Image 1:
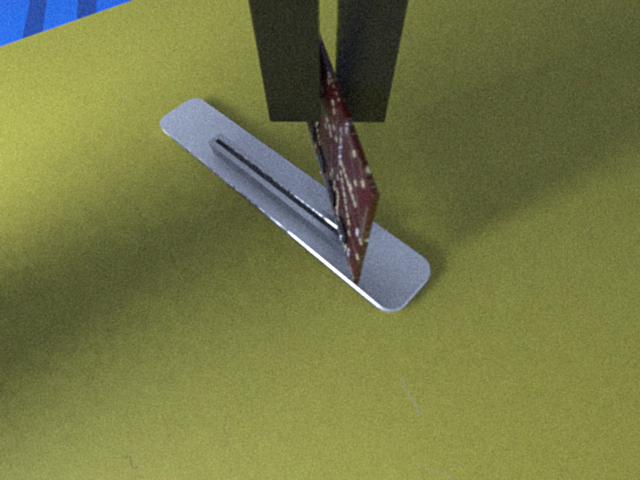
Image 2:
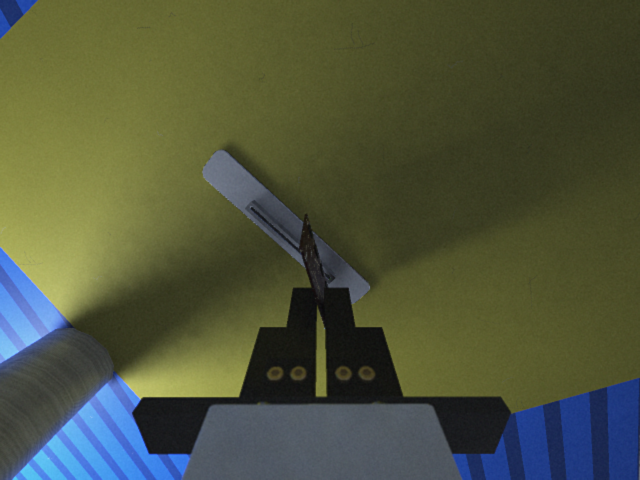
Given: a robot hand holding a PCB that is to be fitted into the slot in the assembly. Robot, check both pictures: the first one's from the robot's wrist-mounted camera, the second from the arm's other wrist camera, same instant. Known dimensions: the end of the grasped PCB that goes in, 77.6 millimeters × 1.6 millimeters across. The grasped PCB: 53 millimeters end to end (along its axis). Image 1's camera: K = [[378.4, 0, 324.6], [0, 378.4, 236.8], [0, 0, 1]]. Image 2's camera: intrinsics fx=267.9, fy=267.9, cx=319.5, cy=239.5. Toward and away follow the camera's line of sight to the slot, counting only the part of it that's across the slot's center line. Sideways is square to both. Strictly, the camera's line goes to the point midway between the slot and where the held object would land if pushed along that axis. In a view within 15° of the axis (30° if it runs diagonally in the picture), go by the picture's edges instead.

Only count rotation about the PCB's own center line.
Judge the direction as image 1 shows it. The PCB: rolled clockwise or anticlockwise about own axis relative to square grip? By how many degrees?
Anticlockwise, 14.3°
